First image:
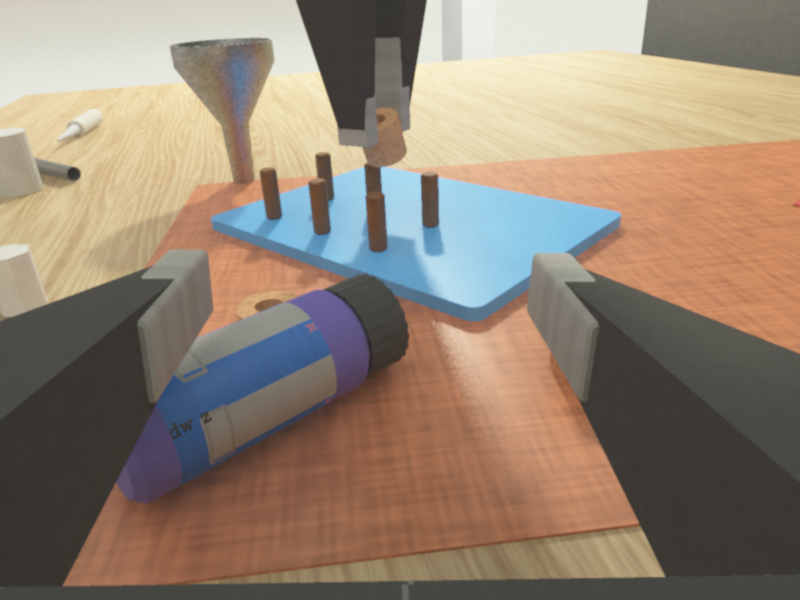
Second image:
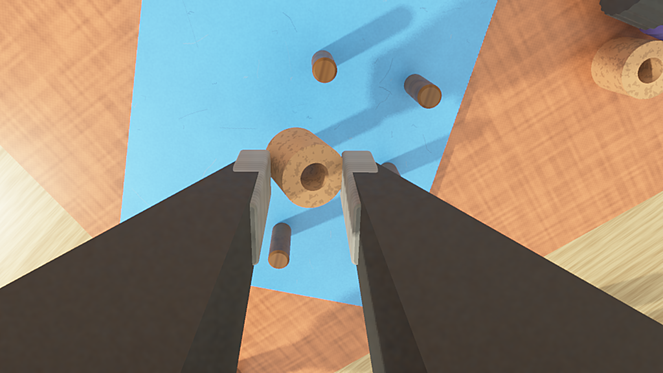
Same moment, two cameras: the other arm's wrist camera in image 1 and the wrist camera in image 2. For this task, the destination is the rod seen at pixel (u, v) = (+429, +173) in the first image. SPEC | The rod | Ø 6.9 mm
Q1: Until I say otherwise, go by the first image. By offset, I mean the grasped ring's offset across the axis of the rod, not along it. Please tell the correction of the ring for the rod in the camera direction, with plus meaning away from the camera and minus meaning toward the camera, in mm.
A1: -18.7 mm
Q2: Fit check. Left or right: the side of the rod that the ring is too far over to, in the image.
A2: Left
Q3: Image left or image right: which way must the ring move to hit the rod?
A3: Image right
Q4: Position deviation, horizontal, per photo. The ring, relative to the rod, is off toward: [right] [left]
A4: Left
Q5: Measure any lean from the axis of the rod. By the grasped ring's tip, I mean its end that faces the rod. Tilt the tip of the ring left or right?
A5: Left
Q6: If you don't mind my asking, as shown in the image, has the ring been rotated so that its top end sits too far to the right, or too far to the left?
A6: Its top end sits 11° too far to the left.
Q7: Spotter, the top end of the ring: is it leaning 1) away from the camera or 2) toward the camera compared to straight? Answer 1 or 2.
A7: 2
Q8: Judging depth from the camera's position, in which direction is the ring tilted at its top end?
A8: Toward the camera's position
